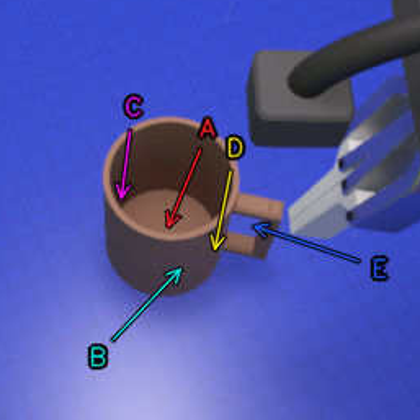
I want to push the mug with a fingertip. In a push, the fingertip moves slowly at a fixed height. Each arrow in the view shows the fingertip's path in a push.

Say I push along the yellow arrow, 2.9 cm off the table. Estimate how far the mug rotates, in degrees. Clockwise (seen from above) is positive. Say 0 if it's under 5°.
36
